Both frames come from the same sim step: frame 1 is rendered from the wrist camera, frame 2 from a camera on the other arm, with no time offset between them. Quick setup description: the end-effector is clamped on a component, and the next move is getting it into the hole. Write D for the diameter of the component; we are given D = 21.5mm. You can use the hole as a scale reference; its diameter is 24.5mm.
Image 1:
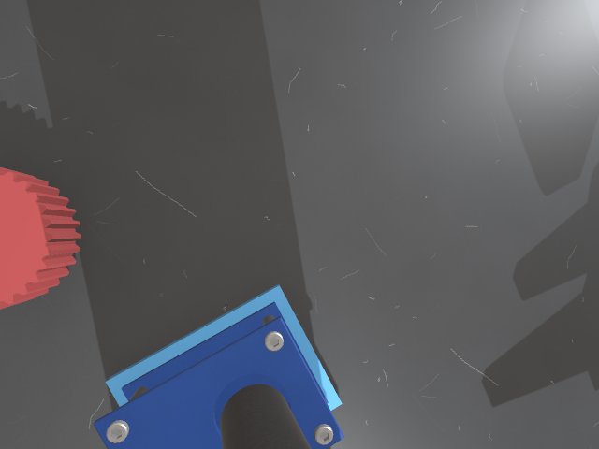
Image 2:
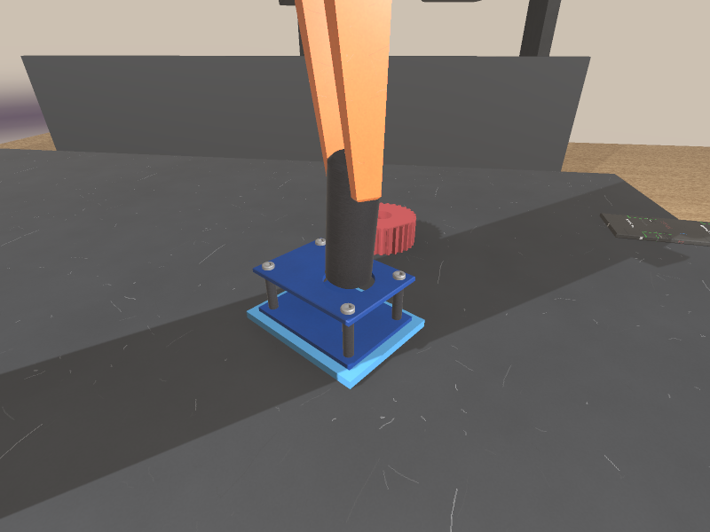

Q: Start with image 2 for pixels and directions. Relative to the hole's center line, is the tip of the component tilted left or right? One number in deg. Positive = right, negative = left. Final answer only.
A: -3.5

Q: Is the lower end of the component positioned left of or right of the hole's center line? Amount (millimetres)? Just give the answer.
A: Left, 0.4 mm

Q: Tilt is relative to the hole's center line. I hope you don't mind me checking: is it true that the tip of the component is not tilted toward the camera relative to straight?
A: Yes

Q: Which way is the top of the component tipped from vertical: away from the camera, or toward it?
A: toward

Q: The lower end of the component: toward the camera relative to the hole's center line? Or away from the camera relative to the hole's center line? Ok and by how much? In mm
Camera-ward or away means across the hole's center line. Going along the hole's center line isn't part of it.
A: Toward, 0.6 mm
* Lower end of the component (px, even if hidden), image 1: [254, 416]
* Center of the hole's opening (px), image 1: [252, 412]
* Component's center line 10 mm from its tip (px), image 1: [259, 433]
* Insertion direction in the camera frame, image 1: [-0.15, 0.02, 0.99]
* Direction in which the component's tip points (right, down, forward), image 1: [-0.28, 0.04, 0.96]
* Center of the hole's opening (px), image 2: [348, 278]
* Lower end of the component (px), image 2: [348, 277]
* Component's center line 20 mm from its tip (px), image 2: [350, 240]
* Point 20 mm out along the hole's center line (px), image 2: [348, 240]
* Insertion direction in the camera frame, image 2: [0.00, 0.87, 0.50]
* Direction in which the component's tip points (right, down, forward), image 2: [-0.06, 0.80, 0.60]
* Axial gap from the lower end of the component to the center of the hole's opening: 1.3 mm
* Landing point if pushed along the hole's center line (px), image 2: [348, 279]
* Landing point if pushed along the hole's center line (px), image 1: [254, 413]

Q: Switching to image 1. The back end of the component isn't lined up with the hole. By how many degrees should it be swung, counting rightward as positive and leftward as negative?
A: -7.6°
